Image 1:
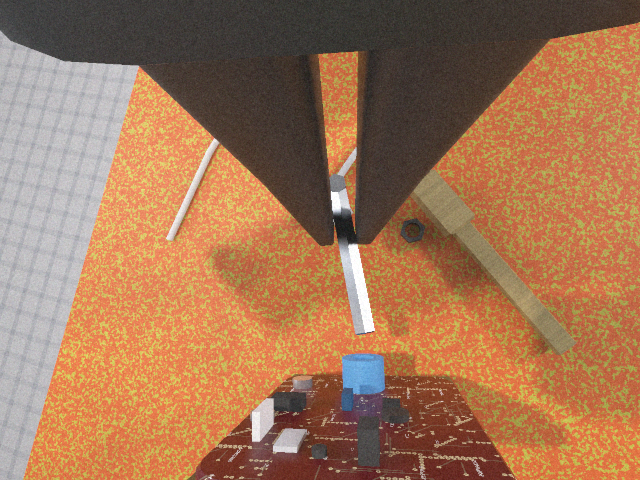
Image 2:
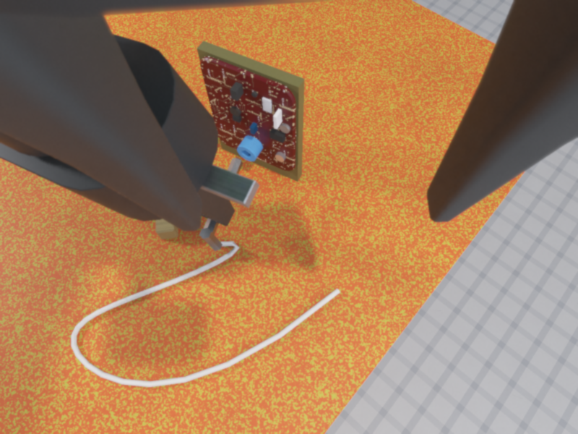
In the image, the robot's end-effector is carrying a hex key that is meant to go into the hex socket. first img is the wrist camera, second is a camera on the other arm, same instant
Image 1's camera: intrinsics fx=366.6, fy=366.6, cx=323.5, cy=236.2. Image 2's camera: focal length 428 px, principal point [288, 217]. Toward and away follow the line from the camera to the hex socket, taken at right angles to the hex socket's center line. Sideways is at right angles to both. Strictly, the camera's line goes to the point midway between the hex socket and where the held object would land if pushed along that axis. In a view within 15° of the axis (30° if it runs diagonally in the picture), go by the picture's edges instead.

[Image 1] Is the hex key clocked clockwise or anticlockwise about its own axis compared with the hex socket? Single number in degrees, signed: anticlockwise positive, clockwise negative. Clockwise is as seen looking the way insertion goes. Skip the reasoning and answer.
+6
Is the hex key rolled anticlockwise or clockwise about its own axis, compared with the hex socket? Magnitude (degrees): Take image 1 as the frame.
6° anticlockwise
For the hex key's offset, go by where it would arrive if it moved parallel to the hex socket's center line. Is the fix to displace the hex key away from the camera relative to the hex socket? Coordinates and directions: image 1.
Yes
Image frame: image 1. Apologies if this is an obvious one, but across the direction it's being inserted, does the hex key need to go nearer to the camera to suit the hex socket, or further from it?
further
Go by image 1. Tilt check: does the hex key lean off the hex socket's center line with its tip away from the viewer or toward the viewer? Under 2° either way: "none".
Toward
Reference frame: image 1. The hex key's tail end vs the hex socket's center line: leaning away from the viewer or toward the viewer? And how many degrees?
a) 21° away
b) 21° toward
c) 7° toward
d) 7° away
d
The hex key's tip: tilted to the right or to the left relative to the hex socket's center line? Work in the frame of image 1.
Right
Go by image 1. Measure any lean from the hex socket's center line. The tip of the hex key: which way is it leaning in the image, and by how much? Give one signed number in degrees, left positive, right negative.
-9°
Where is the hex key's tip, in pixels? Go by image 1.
[365, 333]
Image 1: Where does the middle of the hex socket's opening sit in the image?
[362, 357]
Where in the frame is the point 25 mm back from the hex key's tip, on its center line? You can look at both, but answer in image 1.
[351, 265]
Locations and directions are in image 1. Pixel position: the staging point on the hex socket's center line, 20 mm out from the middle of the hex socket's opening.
[360, 301]
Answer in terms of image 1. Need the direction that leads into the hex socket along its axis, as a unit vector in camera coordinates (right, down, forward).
[0.02, 0.99, -0.13]
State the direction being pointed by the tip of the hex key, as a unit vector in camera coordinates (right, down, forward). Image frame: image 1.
[0.17, 0.95, -0.25]
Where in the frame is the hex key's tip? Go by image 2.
[237, 160]
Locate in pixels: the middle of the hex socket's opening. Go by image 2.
[246, 154]
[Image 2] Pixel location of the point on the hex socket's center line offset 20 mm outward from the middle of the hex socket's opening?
[231, 175]
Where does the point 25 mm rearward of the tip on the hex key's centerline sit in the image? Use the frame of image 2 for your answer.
[225, 191]
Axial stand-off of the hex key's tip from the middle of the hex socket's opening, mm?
8.7 mm
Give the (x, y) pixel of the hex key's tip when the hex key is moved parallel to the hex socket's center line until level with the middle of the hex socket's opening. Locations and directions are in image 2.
[244, 151]
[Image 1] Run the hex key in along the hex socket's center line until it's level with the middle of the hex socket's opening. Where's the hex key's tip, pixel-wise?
[366, 358]
